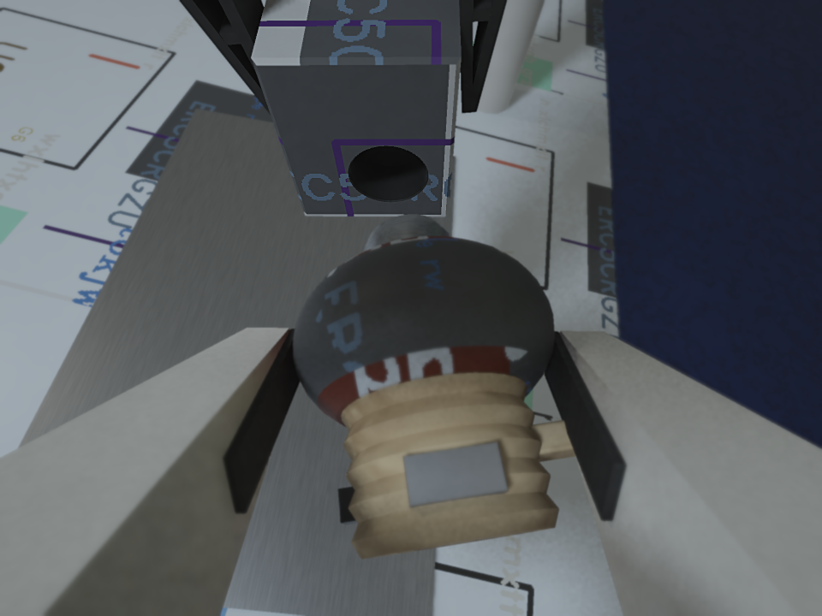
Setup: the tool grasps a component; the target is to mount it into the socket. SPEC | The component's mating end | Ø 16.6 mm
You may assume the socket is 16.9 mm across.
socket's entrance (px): [388, 176]
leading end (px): [406, 237]
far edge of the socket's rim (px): [387, 201]
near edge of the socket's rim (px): [388, 147]
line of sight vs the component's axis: 55°
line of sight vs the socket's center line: 48°
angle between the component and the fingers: 38°
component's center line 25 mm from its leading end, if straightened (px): [402, 365]
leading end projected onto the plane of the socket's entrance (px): [408, 152]
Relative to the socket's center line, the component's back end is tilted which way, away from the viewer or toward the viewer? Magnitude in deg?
1° toward
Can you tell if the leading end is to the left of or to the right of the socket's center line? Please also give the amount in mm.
4.0 mm right
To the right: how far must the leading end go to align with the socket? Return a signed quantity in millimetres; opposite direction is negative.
-4.0
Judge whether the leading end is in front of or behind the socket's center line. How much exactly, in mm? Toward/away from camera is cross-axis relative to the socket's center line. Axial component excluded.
7.2 mm in front
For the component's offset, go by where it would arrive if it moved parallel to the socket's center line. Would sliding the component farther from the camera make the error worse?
No
